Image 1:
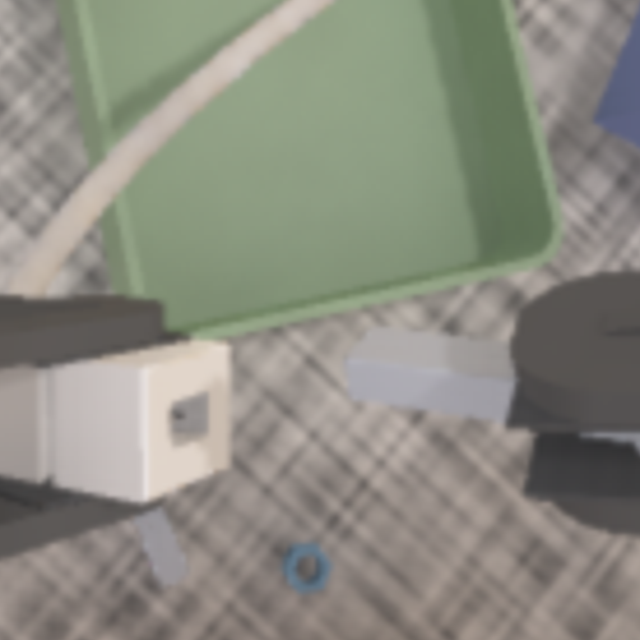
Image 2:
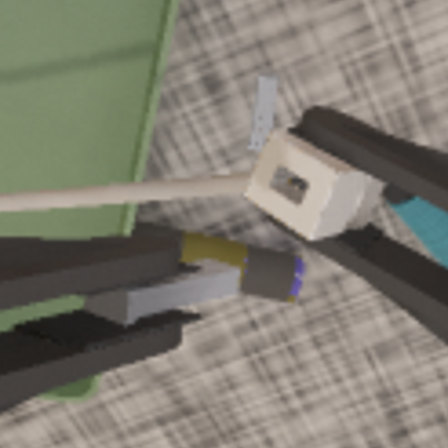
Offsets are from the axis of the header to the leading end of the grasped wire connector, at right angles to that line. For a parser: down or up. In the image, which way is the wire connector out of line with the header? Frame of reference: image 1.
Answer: up
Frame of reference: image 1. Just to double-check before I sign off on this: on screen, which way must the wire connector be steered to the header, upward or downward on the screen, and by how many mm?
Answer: Downward, 8 mm
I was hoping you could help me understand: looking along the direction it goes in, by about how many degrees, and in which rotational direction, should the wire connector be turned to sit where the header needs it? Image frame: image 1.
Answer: 18° clockwise
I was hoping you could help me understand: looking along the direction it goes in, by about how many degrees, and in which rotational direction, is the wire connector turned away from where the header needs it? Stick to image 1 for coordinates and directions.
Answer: 18° counterclockwise
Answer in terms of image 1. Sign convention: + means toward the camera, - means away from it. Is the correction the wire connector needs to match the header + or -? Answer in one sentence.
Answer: The correction is -.
